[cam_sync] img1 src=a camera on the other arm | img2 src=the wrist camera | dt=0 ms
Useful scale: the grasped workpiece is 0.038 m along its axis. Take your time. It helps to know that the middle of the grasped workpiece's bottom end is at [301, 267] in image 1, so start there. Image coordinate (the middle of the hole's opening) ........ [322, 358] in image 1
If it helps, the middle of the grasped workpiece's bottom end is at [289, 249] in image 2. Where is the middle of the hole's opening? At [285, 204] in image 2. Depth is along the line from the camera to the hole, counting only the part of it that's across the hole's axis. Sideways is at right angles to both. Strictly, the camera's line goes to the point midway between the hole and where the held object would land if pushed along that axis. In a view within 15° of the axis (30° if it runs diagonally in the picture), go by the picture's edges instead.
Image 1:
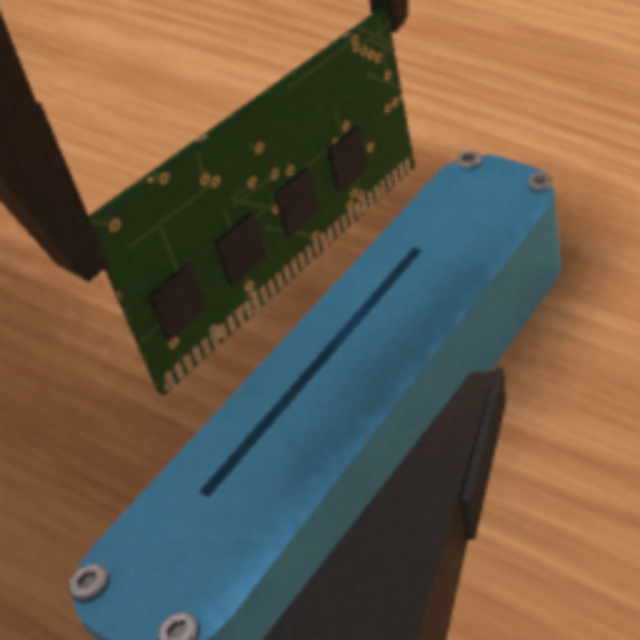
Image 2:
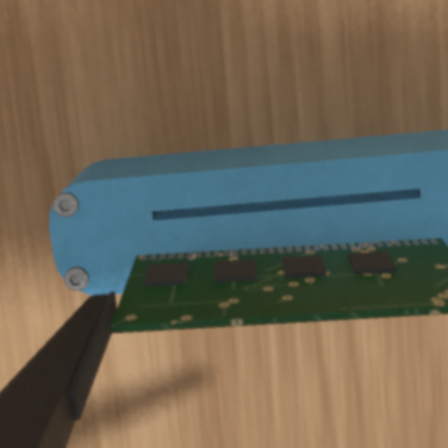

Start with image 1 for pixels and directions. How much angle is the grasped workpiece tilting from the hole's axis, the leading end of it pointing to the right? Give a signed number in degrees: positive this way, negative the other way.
-1
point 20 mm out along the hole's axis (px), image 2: [287, 228]
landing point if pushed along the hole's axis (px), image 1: [331, 362]
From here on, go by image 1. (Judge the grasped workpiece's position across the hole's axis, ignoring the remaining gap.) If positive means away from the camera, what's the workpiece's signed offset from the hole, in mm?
-1.9 mm
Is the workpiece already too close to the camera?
Yes
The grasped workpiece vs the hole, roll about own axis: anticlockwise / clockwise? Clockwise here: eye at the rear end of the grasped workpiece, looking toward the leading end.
clockwise
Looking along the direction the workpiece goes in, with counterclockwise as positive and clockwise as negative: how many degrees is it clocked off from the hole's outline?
-2°
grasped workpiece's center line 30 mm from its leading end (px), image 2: [300, 301]
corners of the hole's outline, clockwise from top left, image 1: [412, 248], [421, 251], [210, 495], [199, 490]
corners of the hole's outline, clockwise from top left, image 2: [153, 211], [418, 188], [419, 198], [154, 220]
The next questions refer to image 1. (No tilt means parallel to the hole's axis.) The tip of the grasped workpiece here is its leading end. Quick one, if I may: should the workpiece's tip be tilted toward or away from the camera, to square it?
Away
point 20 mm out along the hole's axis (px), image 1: [300, 291]
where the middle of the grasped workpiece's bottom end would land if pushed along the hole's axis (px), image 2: [286, 213]
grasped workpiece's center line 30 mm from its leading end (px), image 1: [265, 138]
